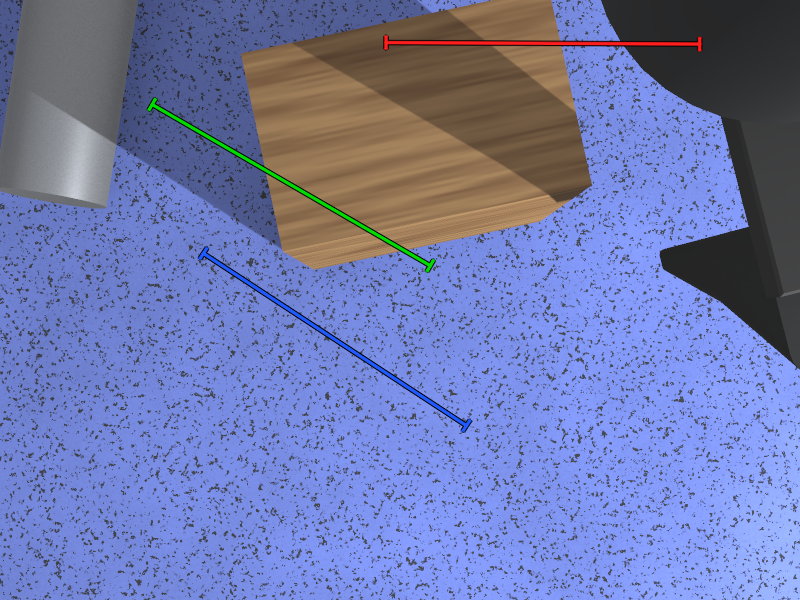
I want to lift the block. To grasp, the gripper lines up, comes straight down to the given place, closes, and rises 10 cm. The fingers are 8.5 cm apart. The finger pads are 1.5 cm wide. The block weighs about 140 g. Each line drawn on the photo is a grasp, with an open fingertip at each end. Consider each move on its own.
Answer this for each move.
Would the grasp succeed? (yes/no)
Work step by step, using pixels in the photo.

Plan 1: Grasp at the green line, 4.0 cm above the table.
Open fingertips: [152, 104] and [430, 265]
Way in: clear.
The fingers overlap it by 3.0 cm from their tips.
They meet a corner or a slope.
That's too steep for friction to hold.
Answer: no

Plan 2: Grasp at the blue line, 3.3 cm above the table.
Open fingertips: [203, 253] and [466, 425]
Way in: clear.
Between the pads: nothing. They close 0.5 cm to the side of it.
Answer: no
